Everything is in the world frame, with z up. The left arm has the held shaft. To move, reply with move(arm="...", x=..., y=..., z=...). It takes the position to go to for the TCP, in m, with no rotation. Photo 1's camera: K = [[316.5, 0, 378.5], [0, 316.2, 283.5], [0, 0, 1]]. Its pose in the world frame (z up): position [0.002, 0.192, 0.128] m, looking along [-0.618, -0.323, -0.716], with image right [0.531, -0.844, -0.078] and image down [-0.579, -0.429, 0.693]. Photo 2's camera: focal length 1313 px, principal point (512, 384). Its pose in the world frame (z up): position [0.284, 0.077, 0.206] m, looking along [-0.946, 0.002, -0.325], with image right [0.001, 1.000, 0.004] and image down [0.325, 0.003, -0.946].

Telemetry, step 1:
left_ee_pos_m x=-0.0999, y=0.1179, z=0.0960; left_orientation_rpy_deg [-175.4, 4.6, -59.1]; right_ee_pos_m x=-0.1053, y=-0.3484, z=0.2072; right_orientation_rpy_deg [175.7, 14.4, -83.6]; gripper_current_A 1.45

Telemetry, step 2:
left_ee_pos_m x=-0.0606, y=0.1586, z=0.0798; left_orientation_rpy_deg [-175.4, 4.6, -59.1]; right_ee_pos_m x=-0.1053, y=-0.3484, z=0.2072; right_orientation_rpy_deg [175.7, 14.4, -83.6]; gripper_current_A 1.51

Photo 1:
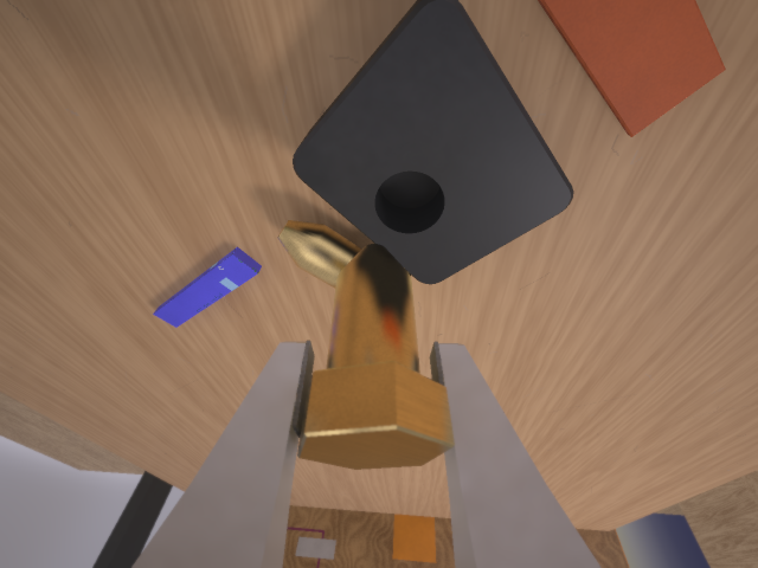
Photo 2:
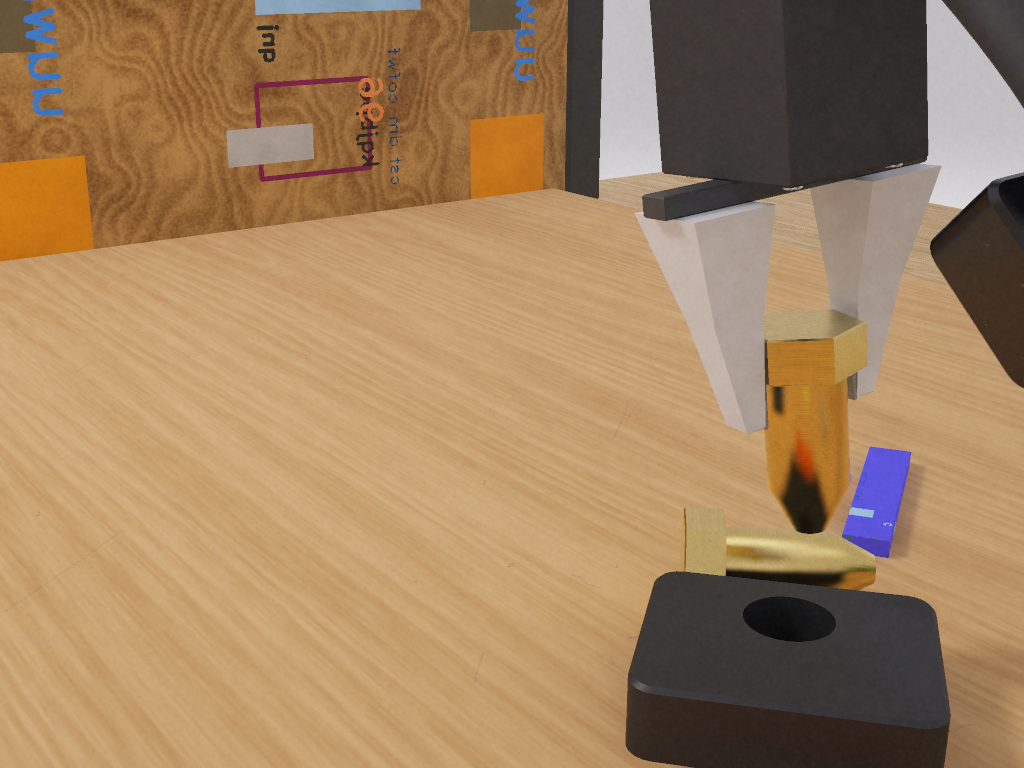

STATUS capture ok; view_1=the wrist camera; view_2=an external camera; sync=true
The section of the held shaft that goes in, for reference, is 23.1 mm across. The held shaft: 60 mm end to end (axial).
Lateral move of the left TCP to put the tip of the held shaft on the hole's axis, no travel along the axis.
move(arm="left", x=-0.0501, y=0.1521, z=0.0798)

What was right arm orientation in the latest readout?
[175.7, 14.4, -83.6]

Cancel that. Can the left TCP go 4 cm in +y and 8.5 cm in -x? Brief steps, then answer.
Now at x=-0.0606, y=0.1586, z=0.0798
Move by x=-0.0850, y=0.0400, z=0.0000
x: -0.0606 - 0.0850 = -0.1456
y: 0.1586 + 0.0400 = 0.1986
z: 0.0798 + 0.0000 = 0.0798
So: move(arm="left", x=-0.1456, y=0.1986, z=0.0798)

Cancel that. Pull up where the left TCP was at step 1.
x=-0.0999, y=0.1179, z=0.0960
